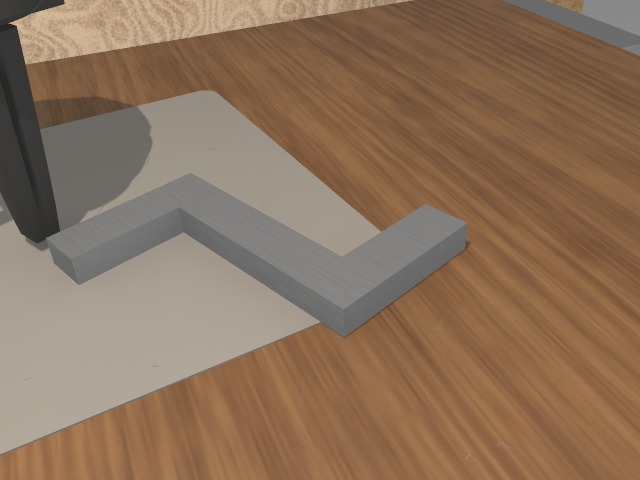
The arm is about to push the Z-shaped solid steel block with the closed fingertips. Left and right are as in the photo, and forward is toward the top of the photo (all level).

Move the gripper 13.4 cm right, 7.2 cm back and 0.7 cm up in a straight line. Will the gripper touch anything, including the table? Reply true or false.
true
